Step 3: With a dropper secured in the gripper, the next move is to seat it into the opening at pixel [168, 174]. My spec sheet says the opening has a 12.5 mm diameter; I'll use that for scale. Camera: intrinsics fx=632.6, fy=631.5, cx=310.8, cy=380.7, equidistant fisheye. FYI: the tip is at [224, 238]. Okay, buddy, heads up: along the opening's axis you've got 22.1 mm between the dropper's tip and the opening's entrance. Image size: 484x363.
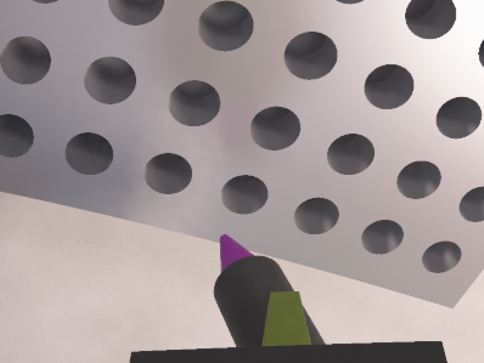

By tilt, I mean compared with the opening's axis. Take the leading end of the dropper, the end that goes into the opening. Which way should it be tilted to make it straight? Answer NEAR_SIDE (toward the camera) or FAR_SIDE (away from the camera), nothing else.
NEAR_SIDE
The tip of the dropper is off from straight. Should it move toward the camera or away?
toward
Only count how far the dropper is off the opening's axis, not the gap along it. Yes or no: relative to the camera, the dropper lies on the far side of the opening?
Yes
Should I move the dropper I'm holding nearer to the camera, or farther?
I should move it nearer.
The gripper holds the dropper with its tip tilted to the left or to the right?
The tip is tilted to the left.
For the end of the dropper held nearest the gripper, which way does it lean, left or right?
right
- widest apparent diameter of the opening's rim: 48 px
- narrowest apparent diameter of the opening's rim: 41 px
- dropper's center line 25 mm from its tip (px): [258, 305]
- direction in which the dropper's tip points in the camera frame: [-0.38, -0.71, 0.60]
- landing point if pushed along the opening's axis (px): [222, 188]
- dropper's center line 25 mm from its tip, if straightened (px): [227, 311]
